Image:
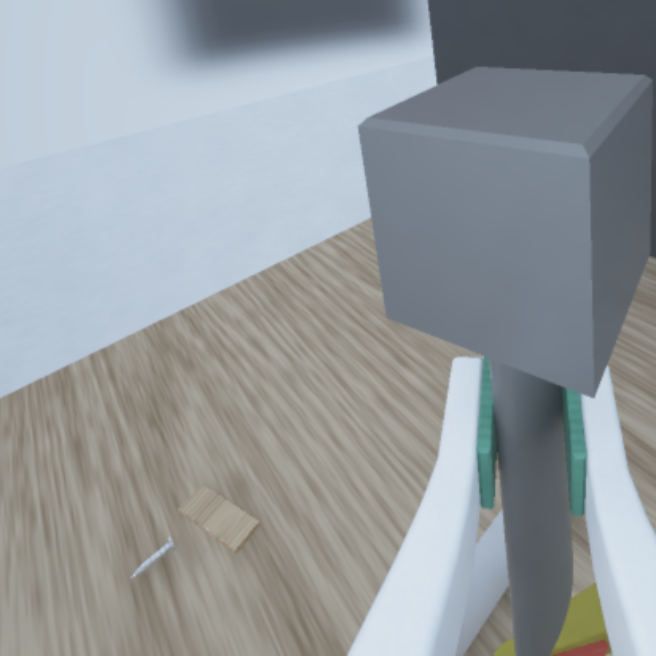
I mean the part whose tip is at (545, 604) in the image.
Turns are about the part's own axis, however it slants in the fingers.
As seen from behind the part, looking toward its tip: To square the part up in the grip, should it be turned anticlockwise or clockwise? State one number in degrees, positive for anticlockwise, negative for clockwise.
25
